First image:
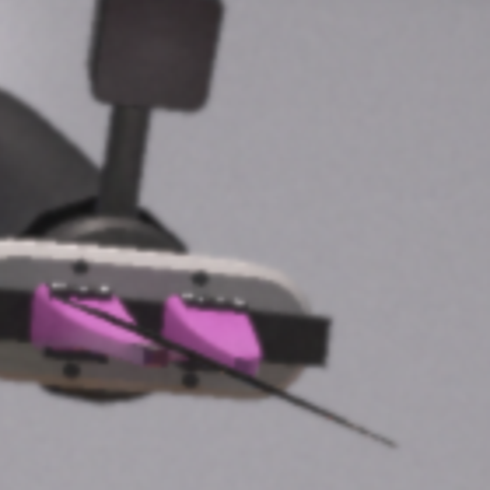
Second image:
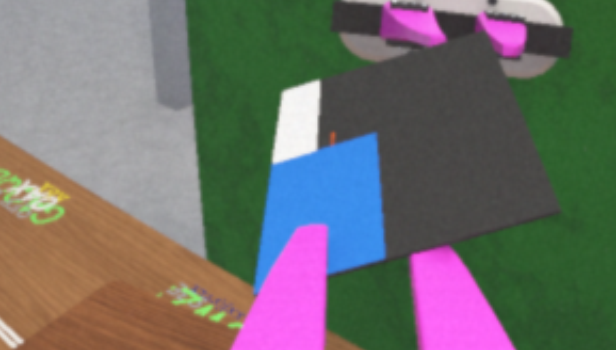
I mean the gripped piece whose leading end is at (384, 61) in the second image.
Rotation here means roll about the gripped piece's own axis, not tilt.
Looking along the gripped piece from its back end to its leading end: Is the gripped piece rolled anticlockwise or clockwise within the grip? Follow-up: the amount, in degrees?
anticlockwise, 19 degrees
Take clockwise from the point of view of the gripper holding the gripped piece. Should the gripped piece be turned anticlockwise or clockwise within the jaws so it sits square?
clockwise
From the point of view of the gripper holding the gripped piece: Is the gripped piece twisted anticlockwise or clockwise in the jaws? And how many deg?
anticlockwise, 19 degrees
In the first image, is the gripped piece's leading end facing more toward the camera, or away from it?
toward
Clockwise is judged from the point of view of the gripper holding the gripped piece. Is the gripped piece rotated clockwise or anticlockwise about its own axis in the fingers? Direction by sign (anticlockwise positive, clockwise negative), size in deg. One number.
19
